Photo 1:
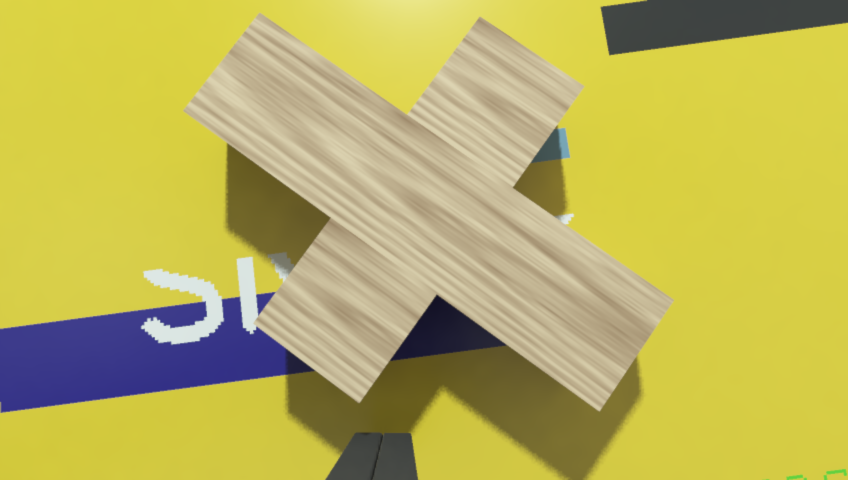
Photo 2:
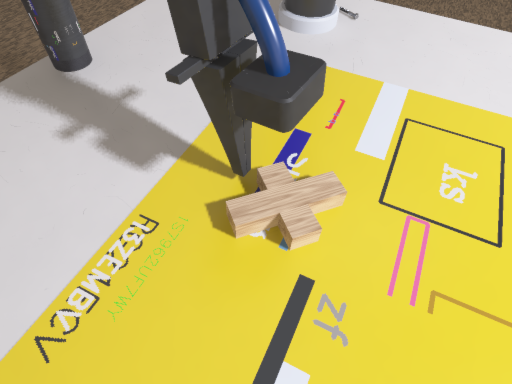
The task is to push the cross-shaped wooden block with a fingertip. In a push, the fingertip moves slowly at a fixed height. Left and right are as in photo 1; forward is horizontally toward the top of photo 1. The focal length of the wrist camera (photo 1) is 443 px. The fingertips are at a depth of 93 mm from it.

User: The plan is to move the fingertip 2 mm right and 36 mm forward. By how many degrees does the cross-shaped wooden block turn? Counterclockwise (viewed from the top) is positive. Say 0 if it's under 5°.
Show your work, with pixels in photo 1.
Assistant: The push goes from (384, 456) to (392, 286).
In photo 1, it goes mostly up.
The center of mass is at (422, 210).
The push's line passes left of the center of mass.
Pushing up, left of the center of mass, turns it clockwise.
Answer: -11
